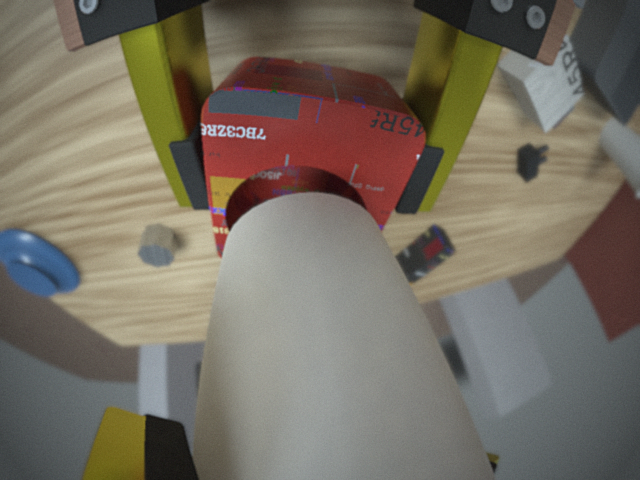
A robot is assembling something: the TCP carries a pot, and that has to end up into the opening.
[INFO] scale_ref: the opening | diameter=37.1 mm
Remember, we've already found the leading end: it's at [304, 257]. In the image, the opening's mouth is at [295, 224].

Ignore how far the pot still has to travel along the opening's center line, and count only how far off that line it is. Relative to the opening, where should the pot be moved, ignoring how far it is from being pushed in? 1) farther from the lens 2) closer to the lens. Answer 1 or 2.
1

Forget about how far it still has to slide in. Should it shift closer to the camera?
No

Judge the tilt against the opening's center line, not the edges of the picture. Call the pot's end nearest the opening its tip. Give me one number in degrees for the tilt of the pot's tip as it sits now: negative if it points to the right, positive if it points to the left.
+6°

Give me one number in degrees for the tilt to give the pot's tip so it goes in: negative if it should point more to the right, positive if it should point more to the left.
-6°

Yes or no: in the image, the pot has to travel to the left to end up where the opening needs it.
Yes

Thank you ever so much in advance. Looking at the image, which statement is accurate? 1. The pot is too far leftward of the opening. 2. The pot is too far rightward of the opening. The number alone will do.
2

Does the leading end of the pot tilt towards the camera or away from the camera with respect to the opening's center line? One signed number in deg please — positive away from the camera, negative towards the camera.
+4

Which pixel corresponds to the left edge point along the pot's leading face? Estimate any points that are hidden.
[226, 261]

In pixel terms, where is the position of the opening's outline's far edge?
[295, 265]

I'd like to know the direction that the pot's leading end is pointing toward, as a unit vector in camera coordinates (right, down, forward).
[-0.14, -0.71, 0.69]

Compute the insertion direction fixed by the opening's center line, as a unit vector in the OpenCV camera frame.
[-0.03, -0.77, 0.64]

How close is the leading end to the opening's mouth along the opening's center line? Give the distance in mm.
12.7 mm

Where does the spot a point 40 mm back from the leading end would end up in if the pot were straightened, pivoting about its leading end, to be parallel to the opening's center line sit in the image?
[306, 455]

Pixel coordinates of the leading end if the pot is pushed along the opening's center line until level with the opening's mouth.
[304, 215]
